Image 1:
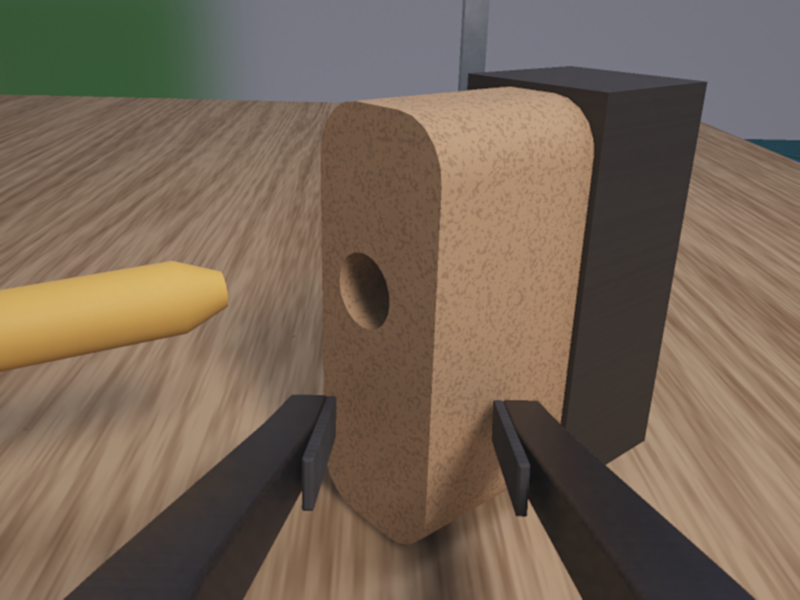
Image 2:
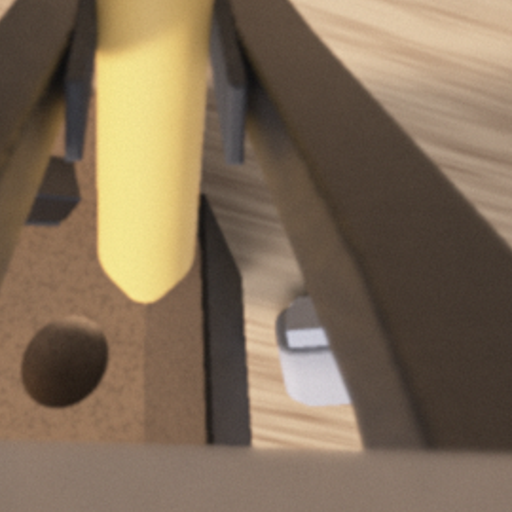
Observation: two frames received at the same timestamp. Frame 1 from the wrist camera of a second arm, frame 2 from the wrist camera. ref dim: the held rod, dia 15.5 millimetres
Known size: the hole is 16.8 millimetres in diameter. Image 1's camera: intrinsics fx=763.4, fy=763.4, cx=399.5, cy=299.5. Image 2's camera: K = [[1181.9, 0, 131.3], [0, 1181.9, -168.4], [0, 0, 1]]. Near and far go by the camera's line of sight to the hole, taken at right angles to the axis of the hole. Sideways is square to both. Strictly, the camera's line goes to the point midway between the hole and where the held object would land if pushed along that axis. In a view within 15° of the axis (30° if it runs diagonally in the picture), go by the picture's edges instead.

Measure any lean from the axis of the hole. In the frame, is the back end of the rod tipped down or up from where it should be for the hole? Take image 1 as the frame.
up
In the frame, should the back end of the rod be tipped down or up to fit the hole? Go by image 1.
down
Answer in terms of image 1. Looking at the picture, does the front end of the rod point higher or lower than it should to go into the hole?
lower
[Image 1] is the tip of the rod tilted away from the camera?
no
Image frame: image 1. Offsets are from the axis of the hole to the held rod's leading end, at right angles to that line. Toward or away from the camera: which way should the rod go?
Toward the camera
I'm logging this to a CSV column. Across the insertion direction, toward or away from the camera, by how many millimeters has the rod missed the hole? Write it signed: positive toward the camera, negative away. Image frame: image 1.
-20
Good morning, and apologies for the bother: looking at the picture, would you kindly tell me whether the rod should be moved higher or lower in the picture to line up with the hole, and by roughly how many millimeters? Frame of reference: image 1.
Lower, by 8 mm
